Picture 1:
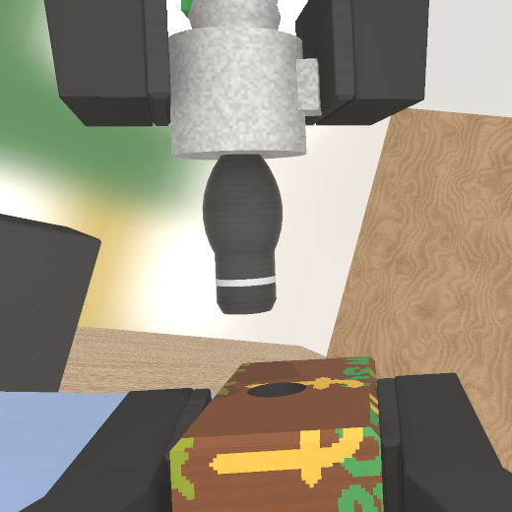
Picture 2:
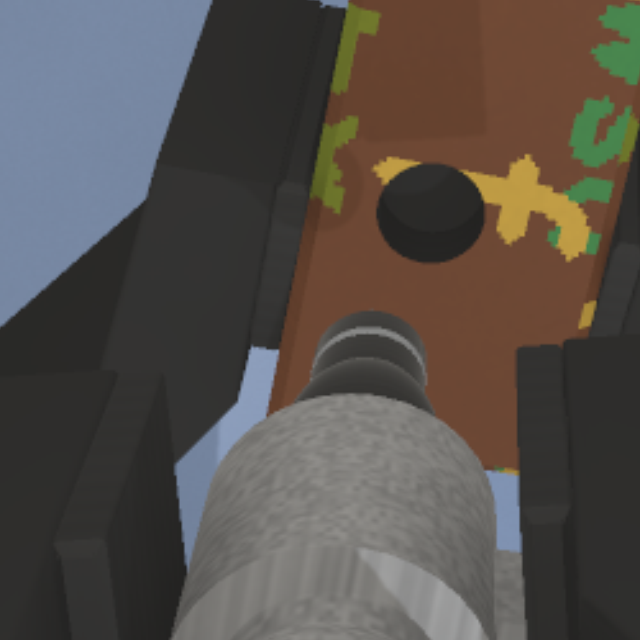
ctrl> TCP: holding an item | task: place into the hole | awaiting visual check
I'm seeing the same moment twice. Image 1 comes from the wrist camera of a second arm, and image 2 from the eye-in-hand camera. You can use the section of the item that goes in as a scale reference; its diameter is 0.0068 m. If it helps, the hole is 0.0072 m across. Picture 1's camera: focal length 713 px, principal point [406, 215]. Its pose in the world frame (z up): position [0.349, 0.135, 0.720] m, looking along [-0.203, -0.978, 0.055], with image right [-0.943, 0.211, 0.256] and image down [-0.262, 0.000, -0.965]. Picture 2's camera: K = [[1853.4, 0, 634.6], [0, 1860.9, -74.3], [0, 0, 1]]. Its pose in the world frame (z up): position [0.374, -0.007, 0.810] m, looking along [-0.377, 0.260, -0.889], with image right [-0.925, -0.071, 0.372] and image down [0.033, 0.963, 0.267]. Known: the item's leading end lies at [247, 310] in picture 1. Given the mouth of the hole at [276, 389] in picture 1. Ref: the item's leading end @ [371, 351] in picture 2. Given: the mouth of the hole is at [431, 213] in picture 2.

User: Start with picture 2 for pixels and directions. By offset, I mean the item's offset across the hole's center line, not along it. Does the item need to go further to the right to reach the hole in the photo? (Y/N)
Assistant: Y
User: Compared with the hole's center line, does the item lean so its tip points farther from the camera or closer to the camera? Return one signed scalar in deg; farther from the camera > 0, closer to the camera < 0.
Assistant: -1
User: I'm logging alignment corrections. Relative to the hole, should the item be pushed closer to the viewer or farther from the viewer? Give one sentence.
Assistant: It should be pushed closer to the viewer.
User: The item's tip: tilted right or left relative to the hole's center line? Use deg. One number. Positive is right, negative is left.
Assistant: 0
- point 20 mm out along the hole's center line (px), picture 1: [269, 228]
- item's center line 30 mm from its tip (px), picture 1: [236, 53]
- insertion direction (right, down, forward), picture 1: [0.04, 1.00, 0.01]
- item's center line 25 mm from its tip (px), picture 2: [340, 606]
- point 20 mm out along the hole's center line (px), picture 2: [419, 360]
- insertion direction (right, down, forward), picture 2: [-0.07, -0.26, 0.96]
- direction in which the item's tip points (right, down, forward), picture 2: [-0.08, -0.28, 0.96]
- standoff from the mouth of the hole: 10.6 mm
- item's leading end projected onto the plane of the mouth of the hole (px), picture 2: [382, 275]
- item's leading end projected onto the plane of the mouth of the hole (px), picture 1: [251, 401]
